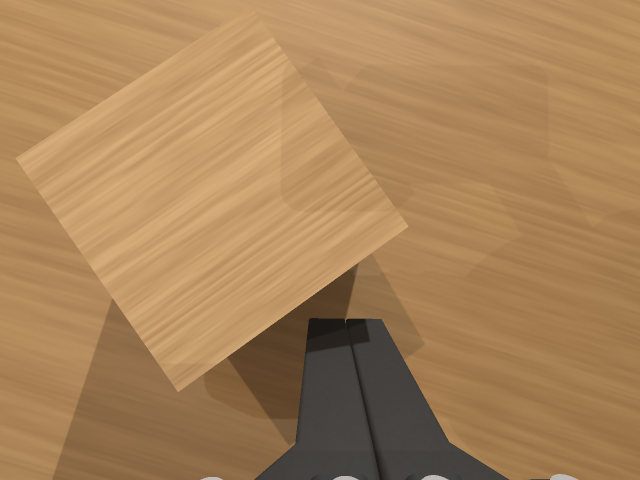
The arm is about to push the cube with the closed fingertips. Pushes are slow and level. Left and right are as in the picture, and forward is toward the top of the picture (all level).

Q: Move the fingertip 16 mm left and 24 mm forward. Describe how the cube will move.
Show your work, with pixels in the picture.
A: The push goes from [343, 361] to [280, 264].
In the picture, it goes mostly up.
The center of mass is at [240, 211].
The push's line passes through the center of mass.
Pushing up, through the center of mass, slides it with almost no turn.
Answer: It slides along with almost no turn.
